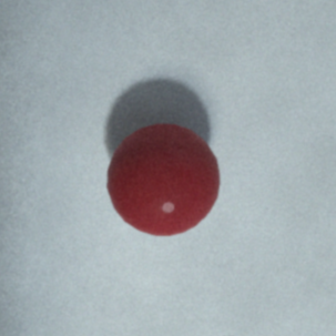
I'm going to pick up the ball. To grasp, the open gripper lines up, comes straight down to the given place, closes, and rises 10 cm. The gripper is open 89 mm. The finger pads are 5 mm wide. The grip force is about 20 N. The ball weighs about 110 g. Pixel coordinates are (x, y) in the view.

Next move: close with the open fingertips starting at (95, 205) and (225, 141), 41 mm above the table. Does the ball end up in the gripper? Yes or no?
Yes
